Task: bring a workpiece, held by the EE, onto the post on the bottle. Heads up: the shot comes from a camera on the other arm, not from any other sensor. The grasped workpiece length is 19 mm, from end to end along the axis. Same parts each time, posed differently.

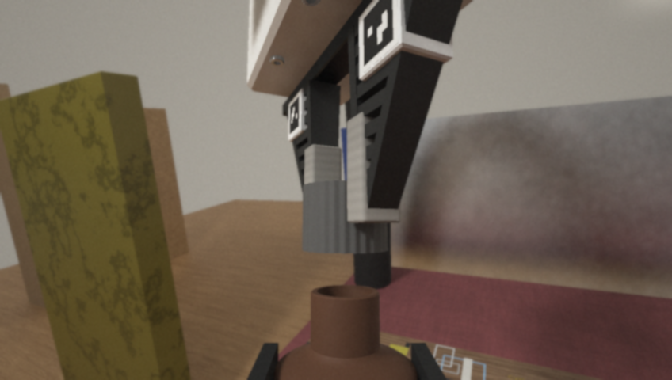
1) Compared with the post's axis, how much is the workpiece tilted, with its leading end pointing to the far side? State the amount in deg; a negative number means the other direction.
0
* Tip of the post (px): [344, 290]
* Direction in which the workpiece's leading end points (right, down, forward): [0.00, 0.99, -0.11]

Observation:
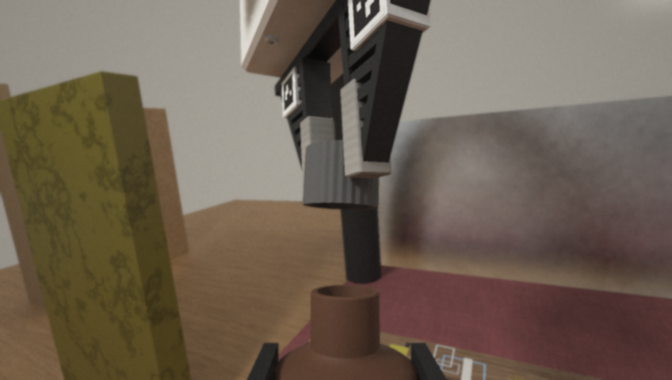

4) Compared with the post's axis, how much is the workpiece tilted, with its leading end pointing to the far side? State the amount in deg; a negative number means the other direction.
-2
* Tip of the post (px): [344, 290]
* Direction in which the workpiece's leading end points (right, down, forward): [-0.04, 0.99, -0.14]

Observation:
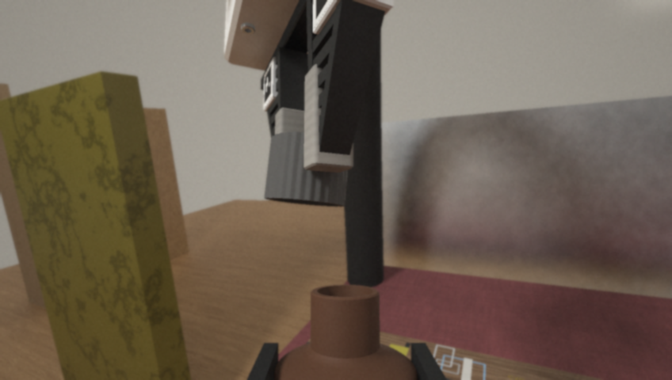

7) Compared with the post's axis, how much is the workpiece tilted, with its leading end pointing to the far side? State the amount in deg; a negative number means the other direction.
0
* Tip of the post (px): [344, 290]
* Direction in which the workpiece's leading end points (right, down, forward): [-0.09, 0.99, -0.11]

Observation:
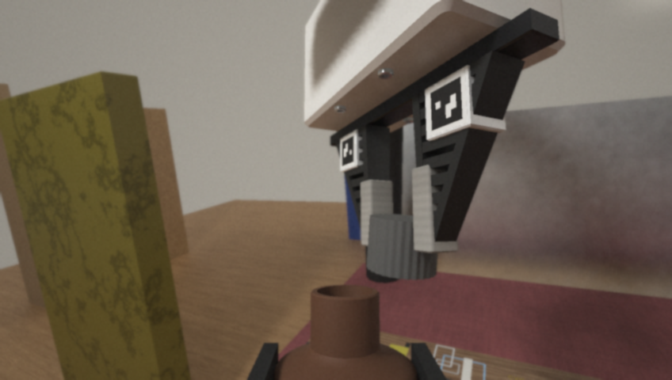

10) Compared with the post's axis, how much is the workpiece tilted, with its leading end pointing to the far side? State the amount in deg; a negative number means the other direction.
7
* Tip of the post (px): [344, 290]
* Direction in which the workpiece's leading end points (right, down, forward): [-0.06, 1.00, 0.02]

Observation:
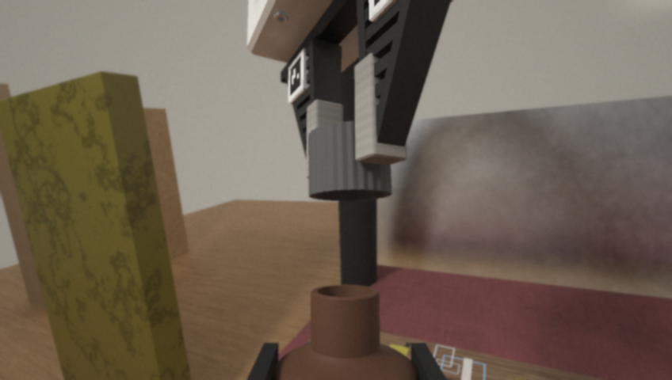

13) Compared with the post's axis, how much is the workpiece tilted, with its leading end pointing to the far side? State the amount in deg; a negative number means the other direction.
-3
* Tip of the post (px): [344, 290]
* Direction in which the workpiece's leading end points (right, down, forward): [0.02, 0.99, -0.16]

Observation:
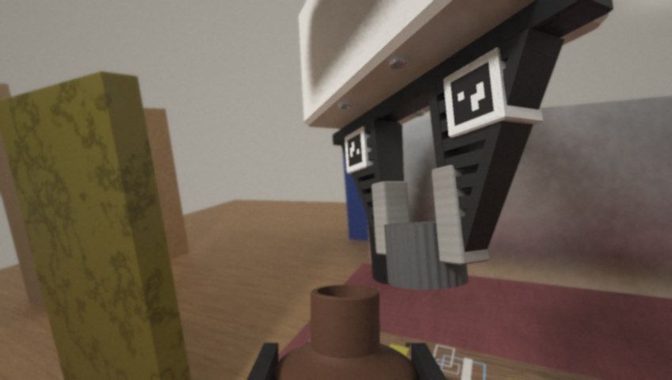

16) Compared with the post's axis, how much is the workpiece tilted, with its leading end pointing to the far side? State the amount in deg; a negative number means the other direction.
2
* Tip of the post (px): [344, 290]
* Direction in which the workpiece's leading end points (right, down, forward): [0.06, 0.99, -0.09]

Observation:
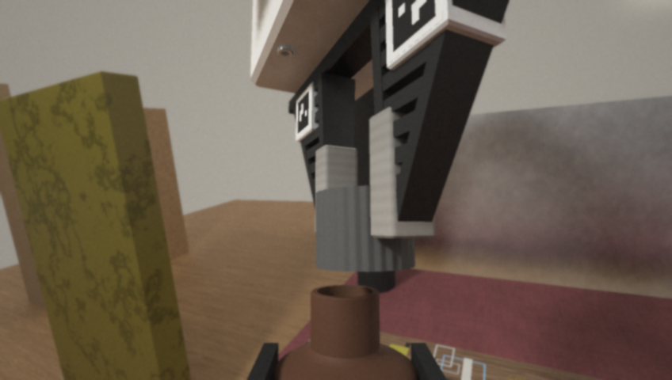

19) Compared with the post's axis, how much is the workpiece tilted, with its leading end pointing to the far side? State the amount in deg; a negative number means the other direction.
-2
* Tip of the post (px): [344, 290]
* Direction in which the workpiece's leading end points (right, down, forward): [0.02, 0.99, -0.14]

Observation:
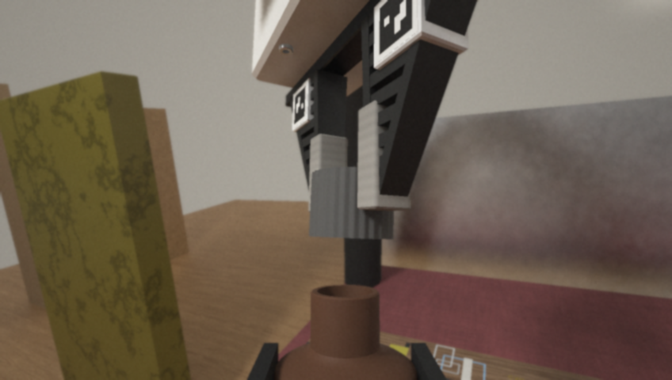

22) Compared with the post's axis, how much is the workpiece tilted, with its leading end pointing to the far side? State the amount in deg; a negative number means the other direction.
-2
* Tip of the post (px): [344, 290]
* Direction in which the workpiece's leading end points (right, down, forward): [-0.04, 0.99, -0.14]
